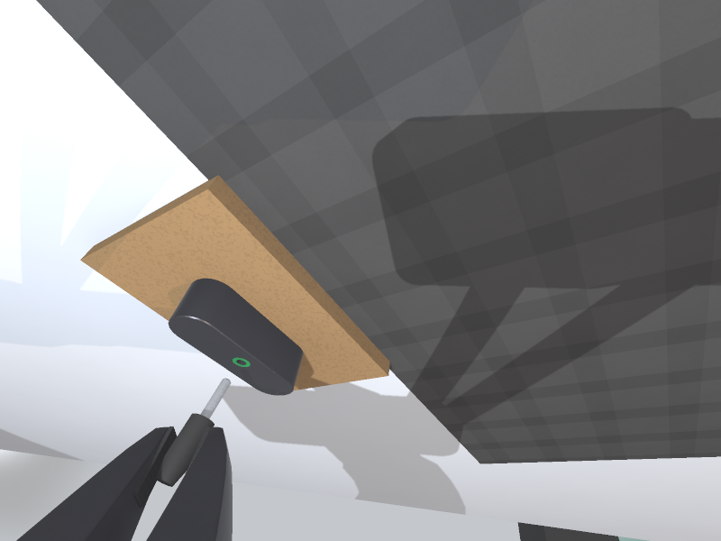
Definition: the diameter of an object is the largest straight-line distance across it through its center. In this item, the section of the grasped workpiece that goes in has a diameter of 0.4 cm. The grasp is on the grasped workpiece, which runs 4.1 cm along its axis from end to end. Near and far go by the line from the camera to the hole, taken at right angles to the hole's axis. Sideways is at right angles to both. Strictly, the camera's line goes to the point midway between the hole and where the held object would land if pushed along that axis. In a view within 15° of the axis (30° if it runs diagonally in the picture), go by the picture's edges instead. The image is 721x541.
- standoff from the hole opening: 9.9 mm
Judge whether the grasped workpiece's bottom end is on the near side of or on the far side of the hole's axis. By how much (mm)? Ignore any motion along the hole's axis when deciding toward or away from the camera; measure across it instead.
near side, 0.9 mm
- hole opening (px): (241, 362)
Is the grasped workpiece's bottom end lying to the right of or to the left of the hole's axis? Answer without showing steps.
left
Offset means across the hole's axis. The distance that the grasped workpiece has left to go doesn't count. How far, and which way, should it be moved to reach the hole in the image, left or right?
2.7 mm right
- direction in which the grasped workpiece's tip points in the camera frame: [0.27, -0.65, 0.71]
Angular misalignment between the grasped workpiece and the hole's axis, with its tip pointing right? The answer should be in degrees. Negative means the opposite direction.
+9
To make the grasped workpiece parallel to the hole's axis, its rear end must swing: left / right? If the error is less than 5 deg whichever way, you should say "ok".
right
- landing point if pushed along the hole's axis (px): (235, 359)
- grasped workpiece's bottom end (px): (227, 380)
